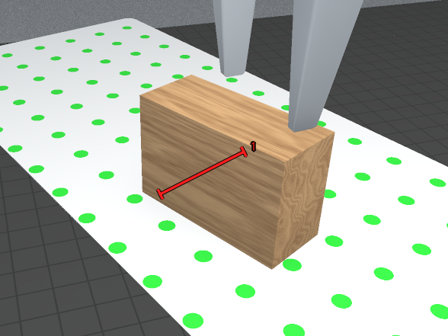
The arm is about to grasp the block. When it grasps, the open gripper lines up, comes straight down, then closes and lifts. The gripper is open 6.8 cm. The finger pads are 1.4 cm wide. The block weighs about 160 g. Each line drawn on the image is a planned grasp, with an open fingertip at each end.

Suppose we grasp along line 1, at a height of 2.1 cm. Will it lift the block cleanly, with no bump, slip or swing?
Yes.
